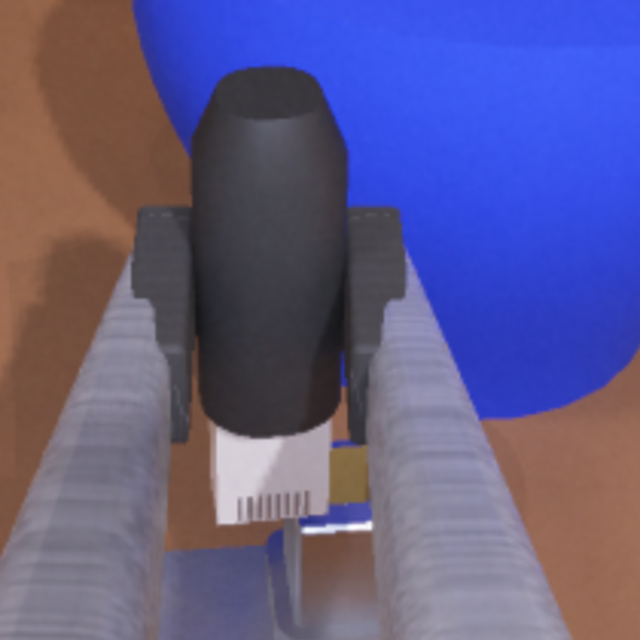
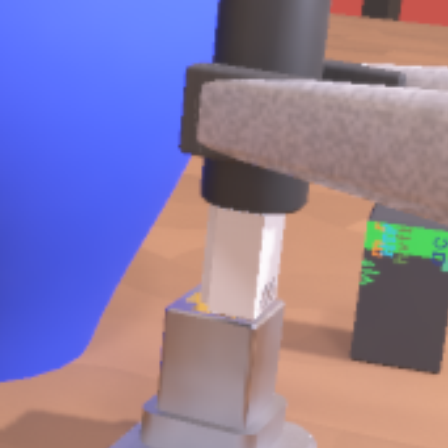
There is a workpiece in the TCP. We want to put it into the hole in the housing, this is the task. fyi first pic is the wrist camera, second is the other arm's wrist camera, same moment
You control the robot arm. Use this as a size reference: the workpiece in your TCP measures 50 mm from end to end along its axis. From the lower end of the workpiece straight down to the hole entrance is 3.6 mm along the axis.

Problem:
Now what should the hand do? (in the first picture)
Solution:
Twist the workpiece 3° clockwise, as seen from its top. Move the workpiece 9.5 mm to the right and 7.0 mm away from the viewer. Then slide it straight in.
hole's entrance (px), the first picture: (356, 480)
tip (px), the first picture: (268, 499)
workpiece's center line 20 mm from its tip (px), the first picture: (268, 355)
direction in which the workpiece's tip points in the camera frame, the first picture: [-0.01, 0.84, 0.55]
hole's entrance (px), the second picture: (226, 303)
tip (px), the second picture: (242, 305)
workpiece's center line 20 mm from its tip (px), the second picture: (257, 165)
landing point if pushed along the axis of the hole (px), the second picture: (239, 330)
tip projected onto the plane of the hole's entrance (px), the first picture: (268, 523)
